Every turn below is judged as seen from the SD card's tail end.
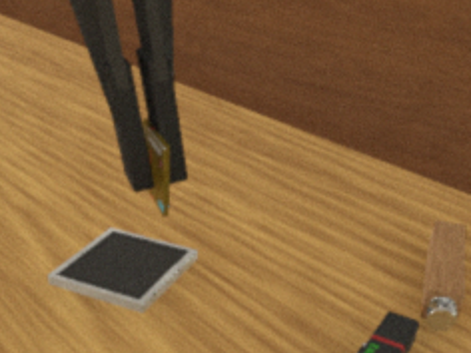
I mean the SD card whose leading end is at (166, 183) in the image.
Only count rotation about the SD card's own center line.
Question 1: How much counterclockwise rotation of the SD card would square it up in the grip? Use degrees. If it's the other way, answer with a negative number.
-11
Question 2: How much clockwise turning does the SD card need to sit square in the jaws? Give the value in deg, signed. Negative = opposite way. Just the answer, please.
11
